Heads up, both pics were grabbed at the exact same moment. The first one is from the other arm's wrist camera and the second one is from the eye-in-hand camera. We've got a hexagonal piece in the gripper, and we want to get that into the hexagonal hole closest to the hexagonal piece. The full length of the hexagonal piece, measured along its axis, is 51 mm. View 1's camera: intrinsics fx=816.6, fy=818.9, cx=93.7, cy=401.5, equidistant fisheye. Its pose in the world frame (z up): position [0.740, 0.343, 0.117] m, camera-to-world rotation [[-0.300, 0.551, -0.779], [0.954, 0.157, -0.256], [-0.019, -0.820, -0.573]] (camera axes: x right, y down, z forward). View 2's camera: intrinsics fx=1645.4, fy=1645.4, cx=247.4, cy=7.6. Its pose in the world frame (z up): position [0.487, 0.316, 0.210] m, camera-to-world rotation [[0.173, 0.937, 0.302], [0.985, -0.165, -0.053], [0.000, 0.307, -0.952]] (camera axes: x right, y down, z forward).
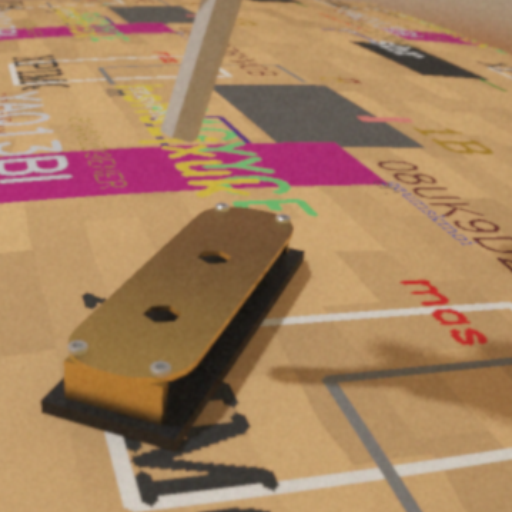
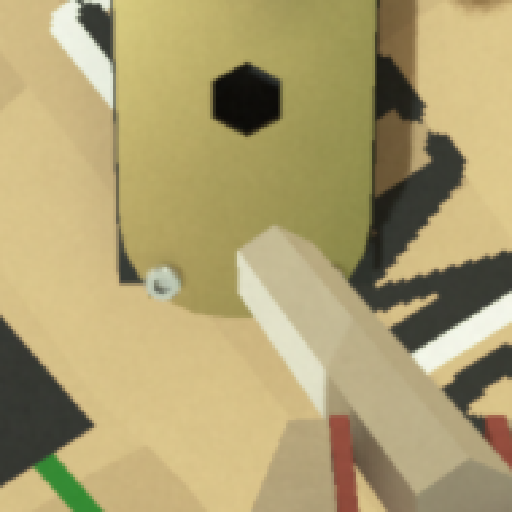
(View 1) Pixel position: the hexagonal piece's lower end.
(178, 135)

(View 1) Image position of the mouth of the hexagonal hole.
(162, 313)

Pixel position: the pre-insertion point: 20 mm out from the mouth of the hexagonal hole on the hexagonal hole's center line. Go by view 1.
(164, 242)

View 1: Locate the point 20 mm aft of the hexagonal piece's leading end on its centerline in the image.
(204, 54)

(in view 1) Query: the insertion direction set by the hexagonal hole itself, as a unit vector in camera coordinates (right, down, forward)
[0.02, 0.82, 0.57]

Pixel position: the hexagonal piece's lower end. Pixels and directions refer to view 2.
(275, 267)

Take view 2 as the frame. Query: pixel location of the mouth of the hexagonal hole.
(246, 99)

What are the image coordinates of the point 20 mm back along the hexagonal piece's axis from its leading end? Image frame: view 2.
(335, 345)

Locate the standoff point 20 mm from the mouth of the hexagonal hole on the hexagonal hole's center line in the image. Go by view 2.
(246, 162)

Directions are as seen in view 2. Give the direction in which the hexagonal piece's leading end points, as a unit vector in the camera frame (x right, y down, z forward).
[-0.24, -0.19, 0.95]

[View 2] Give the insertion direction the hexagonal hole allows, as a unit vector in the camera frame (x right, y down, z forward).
[0.00, -0.31, 0.95]

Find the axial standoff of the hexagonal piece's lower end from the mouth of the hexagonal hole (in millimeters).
47.4

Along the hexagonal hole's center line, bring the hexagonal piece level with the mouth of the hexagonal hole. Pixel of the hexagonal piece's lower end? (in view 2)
(269, 95)

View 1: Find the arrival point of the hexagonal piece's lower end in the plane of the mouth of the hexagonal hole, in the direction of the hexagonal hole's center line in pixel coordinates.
(173, 315)

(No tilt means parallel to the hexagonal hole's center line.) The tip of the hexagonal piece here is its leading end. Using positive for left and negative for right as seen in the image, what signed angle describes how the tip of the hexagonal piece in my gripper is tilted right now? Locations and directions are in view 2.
14°

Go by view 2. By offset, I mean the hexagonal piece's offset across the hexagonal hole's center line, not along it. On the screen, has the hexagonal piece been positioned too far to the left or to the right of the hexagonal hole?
It has been positioned too far to the right.

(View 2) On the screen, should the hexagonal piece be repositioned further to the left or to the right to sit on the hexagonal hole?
It should be repositioned further to the left.

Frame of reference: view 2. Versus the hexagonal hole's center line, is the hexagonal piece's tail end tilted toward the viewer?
yes

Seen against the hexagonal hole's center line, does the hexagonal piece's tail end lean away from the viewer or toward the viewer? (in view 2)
toward

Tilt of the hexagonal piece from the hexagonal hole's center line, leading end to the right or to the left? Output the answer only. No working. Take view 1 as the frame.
left

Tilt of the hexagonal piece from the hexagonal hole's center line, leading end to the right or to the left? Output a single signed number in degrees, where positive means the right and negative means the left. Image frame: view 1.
-16
